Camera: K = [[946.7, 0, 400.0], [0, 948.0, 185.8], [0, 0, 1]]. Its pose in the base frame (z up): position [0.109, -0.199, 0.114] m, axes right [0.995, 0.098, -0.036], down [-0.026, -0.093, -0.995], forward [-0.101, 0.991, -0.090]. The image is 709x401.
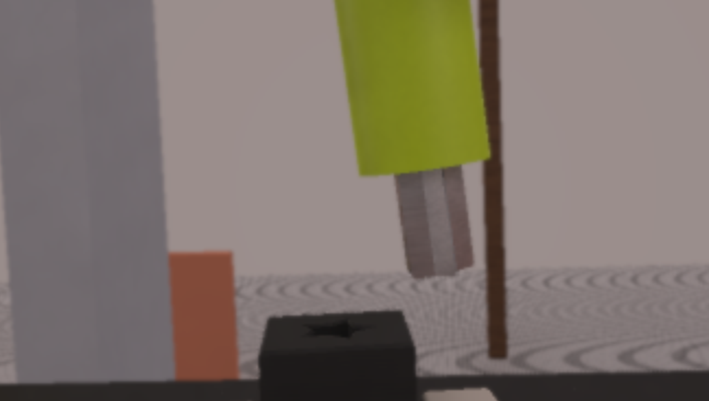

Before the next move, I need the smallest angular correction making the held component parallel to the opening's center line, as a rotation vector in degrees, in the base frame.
[-1, 6, 0]

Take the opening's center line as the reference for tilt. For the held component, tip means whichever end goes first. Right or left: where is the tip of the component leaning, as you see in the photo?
right

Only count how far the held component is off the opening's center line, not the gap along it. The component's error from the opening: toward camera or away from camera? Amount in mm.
Toward camera, 8 mm.

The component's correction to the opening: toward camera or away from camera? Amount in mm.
Away from camera, 8 mm.

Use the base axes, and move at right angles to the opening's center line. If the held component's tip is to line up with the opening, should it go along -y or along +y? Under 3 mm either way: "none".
+y

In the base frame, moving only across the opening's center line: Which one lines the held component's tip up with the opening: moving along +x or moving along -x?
-x

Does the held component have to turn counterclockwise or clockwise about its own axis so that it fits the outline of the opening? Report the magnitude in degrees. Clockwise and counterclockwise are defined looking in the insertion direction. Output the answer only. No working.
1° clockwise

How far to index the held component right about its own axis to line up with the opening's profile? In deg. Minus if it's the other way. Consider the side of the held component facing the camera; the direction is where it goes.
-1

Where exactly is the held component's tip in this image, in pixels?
(439, 271)

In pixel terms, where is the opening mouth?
(336, 328)

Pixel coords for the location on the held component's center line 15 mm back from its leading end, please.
(418, 120)

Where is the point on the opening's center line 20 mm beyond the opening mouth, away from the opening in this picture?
(327, 141)

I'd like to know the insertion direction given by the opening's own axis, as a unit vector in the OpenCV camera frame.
[0.04, 0.99, 0.10]

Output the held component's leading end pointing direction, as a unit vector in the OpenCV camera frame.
[0.14, 0.99, 0.10]

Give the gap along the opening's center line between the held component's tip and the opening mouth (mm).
7

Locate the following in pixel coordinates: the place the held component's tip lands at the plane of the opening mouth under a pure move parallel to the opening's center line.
(441, 343)
